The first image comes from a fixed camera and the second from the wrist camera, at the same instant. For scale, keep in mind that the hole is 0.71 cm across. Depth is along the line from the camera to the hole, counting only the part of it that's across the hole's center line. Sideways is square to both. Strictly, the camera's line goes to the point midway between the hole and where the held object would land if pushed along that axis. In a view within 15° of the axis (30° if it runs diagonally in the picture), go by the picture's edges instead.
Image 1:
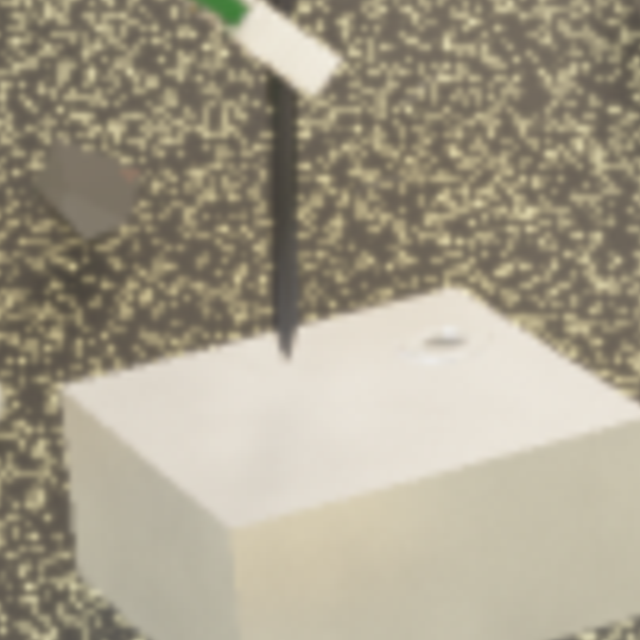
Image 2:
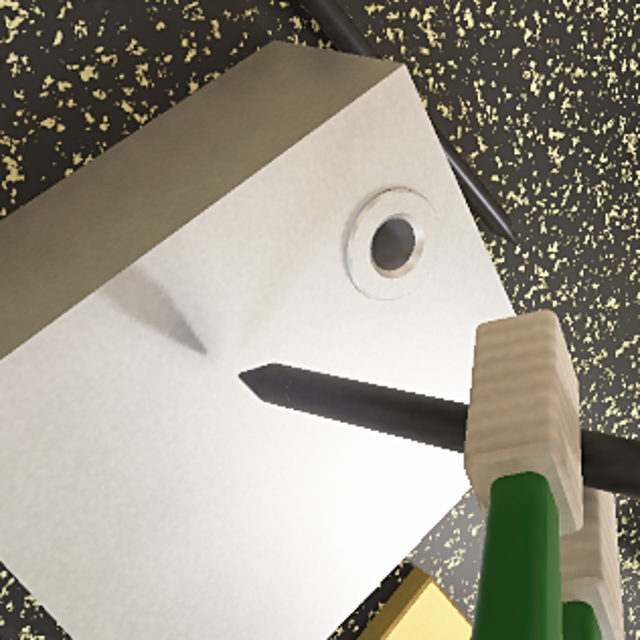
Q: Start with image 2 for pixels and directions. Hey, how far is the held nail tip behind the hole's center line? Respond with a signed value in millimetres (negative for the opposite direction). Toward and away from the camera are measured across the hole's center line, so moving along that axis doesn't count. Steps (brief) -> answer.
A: Image 2: leading end at (240,375), hole at (397,245)
Image 1: leading end at (286,363), hole at (443,338)
Let g be the gap along the axis, d the offset away from image 2's camera, and s the offset downward in image 2
s ≈ 22.4 mm
In image 2 it looks -11.6 mm out along the axis: 0.64 g + 0.77 d - 0.09 s = -11.6
In image 1 it looks -2.3 mm out along the axis: 0.92 g - 0.22 d - 0.31 s = -2.3
Solving: g = 1.7 mm, d = -13.9 mm
So: -13.9
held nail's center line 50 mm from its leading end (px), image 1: (281,43)
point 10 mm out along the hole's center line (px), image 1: (439,279)
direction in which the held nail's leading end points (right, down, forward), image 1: [0.01, 0.99, 0.16]
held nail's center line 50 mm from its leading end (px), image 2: (551,449)
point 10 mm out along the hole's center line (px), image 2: (445,264)
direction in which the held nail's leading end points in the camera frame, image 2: [-0.73, 0.00, 0.69]
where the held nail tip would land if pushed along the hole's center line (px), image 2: (232,370)
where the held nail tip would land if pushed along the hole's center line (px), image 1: (287,374)
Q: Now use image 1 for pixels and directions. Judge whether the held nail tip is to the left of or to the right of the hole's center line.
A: left
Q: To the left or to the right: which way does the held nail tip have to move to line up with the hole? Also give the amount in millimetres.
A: right, 24.4 mm
